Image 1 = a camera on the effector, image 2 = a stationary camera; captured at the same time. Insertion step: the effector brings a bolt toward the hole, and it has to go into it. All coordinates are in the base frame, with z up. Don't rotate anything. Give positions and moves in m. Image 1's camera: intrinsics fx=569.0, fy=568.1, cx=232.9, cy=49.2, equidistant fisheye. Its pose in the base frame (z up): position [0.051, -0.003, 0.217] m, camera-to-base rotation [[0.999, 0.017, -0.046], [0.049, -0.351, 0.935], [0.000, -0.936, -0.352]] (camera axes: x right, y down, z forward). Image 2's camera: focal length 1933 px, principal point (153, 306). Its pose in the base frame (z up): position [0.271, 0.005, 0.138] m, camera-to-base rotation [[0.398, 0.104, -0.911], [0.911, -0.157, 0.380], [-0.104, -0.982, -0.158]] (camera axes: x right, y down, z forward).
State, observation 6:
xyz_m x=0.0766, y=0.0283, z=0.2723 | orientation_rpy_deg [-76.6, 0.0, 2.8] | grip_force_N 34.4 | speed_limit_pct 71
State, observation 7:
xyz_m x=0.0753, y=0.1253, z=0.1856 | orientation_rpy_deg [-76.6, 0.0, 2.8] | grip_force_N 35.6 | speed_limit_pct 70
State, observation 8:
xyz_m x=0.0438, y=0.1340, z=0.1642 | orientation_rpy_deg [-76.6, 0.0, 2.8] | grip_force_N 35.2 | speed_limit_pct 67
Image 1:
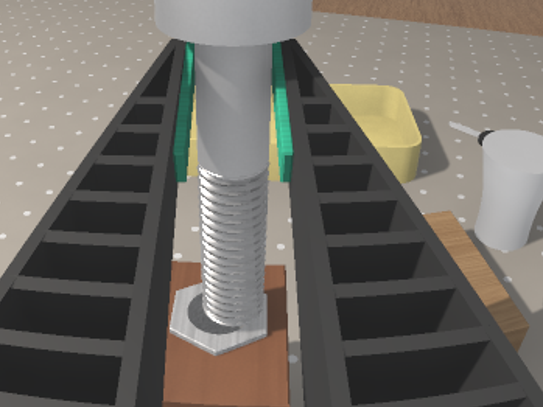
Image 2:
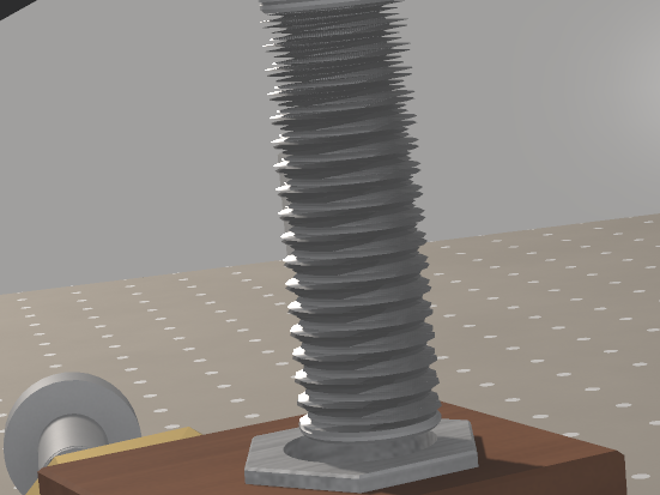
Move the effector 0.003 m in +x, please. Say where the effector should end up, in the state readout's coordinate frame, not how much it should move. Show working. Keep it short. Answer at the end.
Now at x=0.0438, y=0.1340, z=0.1642
Move by x=0.0030, y=0.0000, z=0.0000
x: 0.0438 + 0.0030 = 0.0468
y: 0.1340 + 0.0000 = 0.1340
z: 0.1642 + 0.0000 = 0.1642
Final answer: x=0.0468, y=0.1340, z=0.1642
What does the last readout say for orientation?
[-76.6, 0.0, 2.8]
